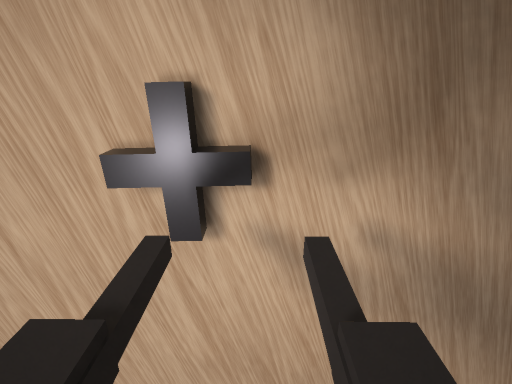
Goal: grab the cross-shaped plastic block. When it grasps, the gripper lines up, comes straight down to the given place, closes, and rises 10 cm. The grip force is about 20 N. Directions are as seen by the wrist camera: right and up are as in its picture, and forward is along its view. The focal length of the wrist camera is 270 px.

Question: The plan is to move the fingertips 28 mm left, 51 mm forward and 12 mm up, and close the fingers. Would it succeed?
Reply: Yes
